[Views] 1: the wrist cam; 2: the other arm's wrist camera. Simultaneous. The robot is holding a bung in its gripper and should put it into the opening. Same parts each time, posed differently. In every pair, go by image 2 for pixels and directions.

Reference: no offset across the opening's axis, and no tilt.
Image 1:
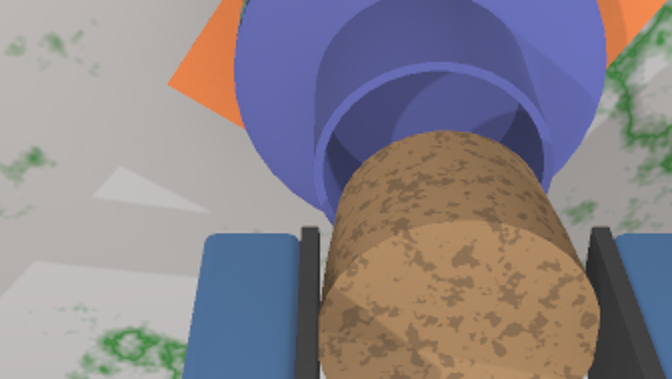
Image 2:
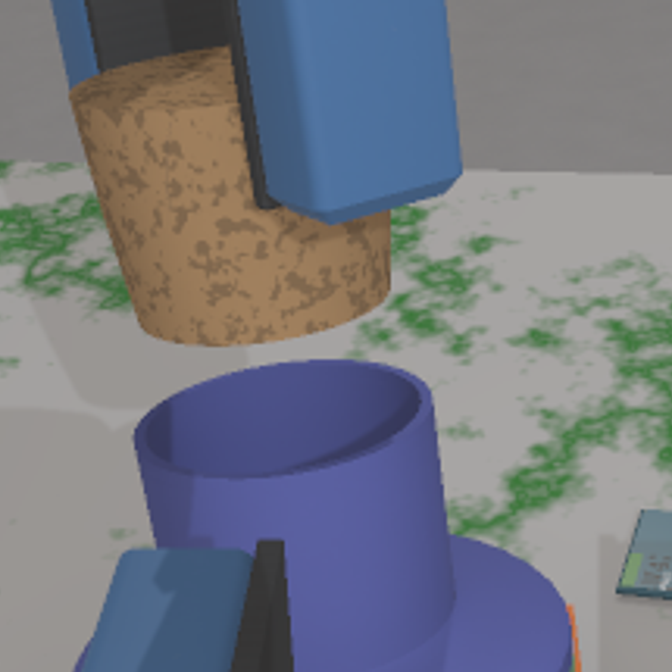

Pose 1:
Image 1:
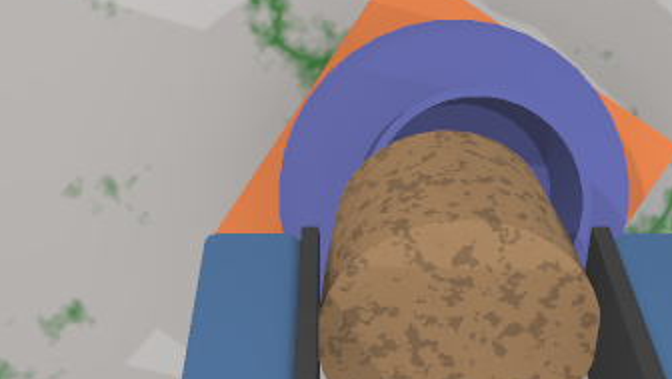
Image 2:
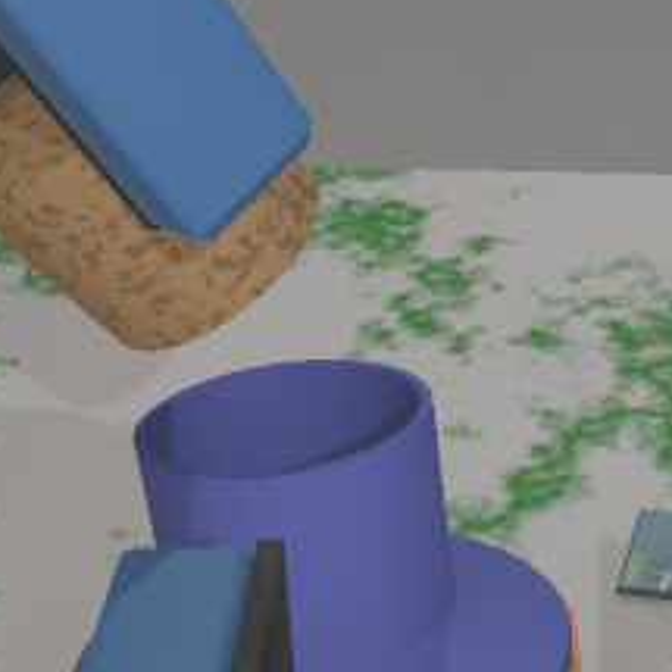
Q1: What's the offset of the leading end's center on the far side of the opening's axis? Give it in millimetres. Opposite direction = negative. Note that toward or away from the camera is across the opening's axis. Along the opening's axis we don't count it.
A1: +6
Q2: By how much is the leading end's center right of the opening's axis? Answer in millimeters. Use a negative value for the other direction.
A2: -5
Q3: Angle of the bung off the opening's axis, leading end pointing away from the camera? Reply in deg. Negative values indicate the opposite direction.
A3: +13
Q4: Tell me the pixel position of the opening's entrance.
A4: (283, 414)
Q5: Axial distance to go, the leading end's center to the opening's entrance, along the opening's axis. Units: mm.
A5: 18 mm
